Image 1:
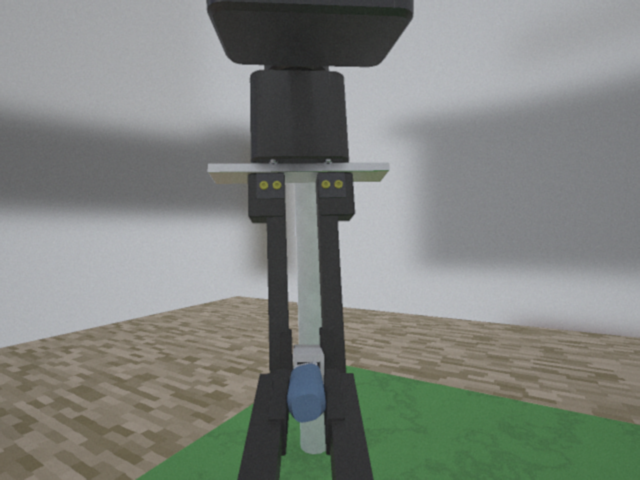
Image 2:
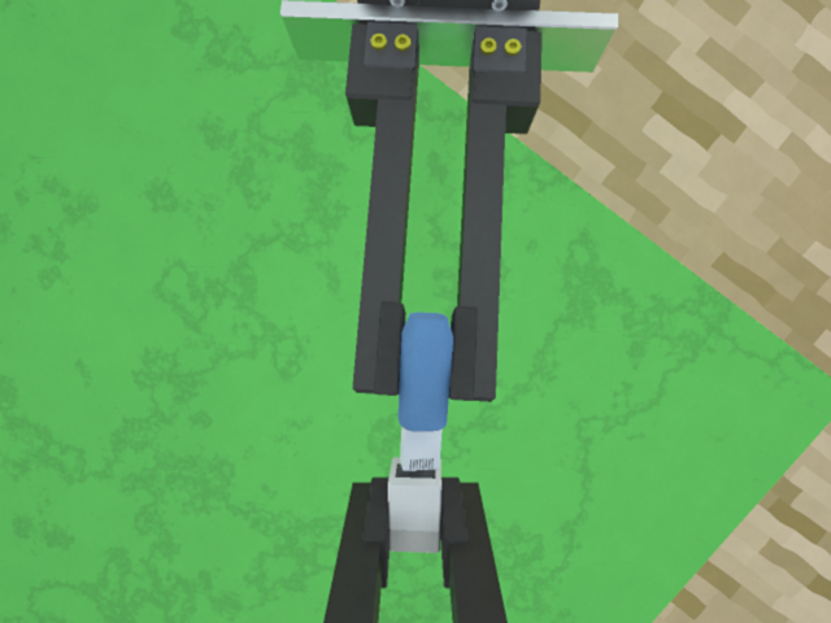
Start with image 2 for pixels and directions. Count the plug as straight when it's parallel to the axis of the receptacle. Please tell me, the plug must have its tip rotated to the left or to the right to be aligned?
To the right.

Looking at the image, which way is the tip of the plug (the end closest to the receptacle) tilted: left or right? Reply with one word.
left

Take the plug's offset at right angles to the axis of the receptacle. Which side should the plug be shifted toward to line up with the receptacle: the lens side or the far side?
the far side

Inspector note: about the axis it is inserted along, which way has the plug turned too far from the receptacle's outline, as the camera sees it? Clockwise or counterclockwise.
counterclockwise

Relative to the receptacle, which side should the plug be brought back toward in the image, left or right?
Left

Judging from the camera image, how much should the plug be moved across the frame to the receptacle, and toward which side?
1.2 mm toward the left

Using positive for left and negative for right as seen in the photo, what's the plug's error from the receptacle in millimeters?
-1.2 mm
